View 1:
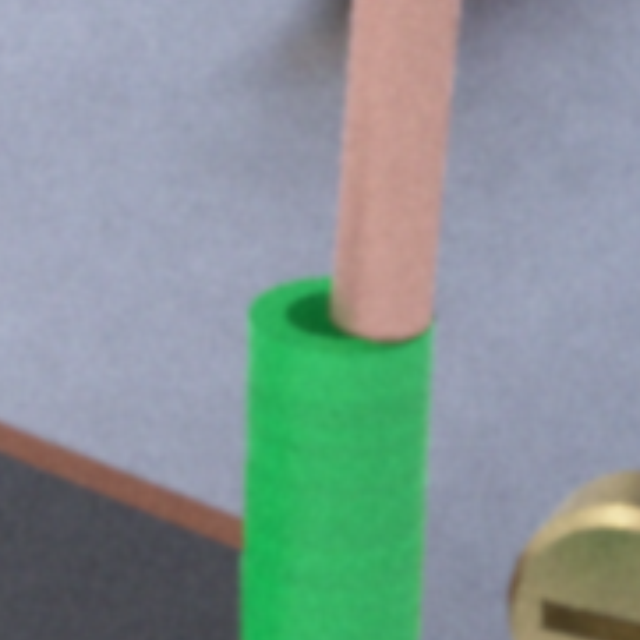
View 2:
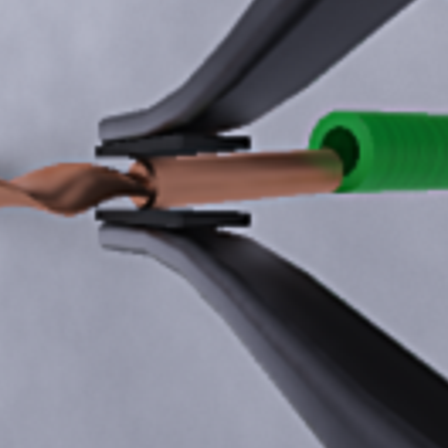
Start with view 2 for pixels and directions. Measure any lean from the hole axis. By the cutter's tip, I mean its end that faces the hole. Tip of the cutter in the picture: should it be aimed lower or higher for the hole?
lower

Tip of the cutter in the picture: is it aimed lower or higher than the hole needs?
higher

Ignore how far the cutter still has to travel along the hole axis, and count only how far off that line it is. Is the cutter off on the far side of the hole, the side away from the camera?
Yes

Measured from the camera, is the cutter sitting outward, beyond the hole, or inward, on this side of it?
Outward

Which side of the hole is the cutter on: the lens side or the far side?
the far side

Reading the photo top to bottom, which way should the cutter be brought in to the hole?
Toward the top
